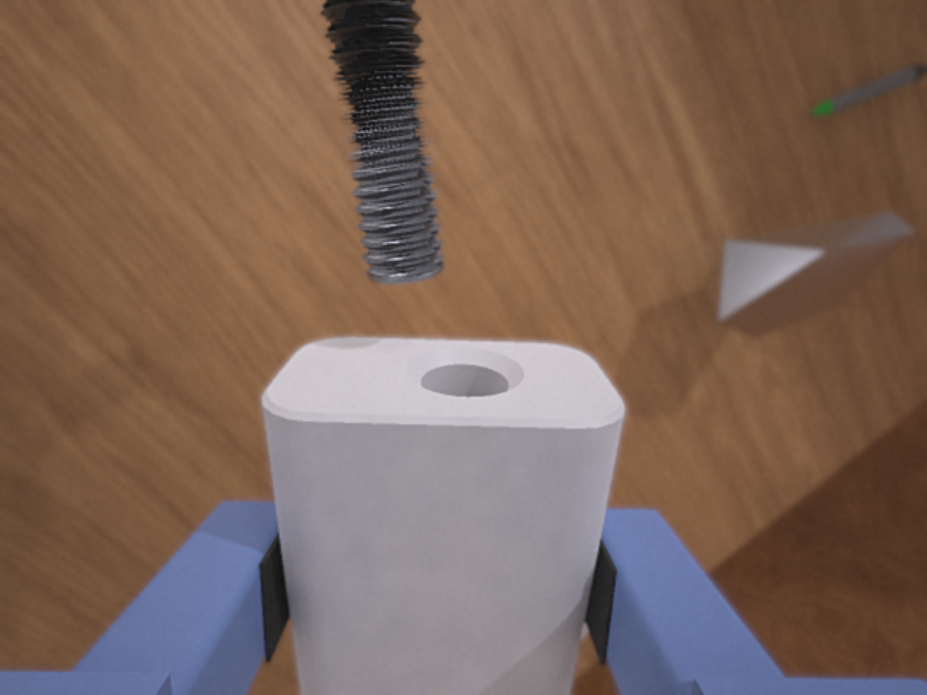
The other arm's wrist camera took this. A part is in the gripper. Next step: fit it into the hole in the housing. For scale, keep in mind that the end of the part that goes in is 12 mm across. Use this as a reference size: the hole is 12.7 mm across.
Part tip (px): [405, 272]
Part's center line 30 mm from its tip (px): [373, 31]
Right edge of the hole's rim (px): [509, 370]
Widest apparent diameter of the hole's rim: 89 px
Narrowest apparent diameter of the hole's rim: 37 px
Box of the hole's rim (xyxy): [420, 352, 510, 389]
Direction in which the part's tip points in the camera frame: [0.08, 0.90, 0.44]
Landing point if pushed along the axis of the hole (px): [406, 346]
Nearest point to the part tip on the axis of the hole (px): [469, 288]
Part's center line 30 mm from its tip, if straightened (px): [405, 34]
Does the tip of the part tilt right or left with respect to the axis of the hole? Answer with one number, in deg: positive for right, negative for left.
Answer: 6.9
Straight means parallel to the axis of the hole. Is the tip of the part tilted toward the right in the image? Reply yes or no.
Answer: yes
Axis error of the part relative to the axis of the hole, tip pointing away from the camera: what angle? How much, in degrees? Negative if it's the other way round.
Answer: 3.8
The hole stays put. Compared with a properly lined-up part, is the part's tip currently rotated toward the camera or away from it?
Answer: The tip is rotated 3.8° away from the camera.
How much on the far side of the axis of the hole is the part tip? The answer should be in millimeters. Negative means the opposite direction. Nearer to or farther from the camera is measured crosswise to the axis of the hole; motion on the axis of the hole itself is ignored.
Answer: 8.2
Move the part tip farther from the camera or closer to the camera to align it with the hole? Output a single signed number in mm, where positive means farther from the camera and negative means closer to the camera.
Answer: -8.2
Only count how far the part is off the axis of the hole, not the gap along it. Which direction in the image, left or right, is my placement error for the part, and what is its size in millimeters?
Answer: Left, 8.9 mm
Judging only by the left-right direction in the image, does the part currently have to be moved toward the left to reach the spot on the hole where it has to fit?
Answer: No
